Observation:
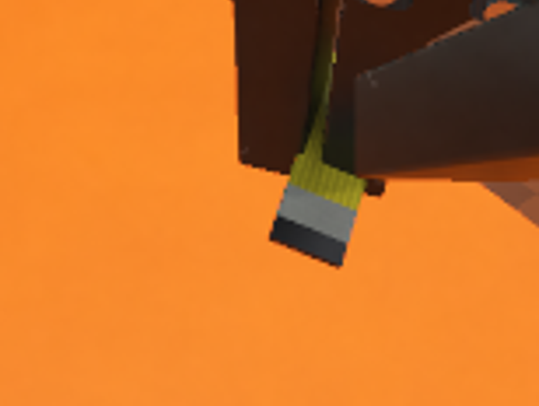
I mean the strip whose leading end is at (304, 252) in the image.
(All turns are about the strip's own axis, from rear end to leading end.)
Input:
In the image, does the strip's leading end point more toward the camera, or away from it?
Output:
toward
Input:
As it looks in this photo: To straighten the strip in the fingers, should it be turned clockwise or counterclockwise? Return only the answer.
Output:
counterclockwise
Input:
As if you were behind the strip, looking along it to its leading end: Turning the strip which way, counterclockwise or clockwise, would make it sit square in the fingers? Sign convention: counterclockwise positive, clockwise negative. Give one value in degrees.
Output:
-14
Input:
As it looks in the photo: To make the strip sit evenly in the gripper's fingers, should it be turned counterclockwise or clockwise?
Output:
counterclockwise
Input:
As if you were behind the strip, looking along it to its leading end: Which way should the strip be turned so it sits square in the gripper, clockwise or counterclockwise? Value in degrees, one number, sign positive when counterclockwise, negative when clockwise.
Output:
-14
